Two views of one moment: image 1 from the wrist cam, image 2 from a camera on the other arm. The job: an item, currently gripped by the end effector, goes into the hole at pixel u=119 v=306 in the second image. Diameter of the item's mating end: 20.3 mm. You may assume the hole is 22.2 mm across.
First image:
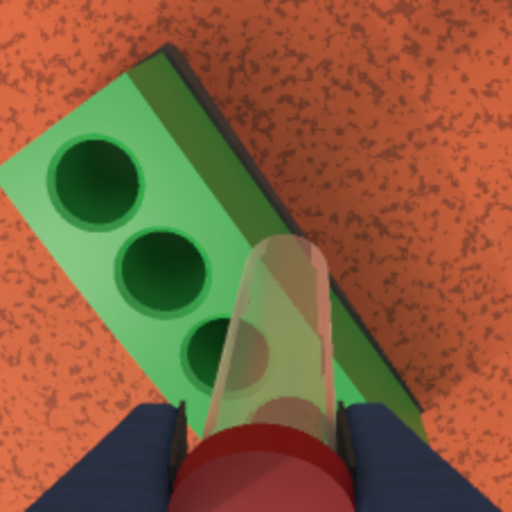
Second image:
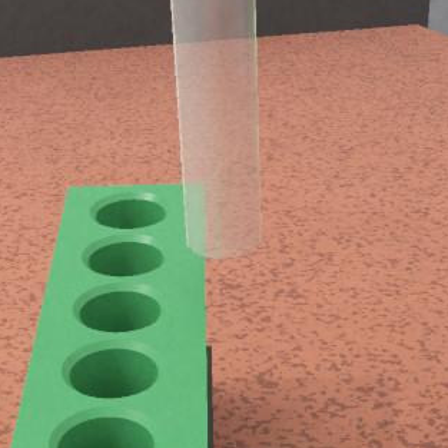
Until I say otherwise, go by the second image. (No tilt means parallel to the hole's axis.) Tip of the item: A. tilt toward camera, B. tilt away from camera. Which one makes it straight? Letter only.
B
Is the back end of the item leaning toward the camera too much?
No
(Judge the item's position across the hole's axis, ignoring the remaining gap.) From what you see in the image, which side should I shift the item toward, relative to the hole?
The left
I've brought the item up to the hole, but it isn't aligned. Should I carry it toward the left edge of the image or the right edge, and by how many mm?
The left edge, 28.8 mm
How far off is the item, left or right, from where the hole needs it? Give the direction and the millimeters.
28.8 mm right
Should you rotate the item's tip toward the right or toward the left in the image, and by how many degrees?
Toward the left, 2.0°
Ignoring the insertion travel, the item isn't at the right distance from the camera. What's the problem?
It's too far from the camera.
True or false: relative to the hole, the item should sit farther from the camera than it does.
False
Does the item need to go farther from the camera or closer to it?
Closer to the camera, by 13.5 mm.
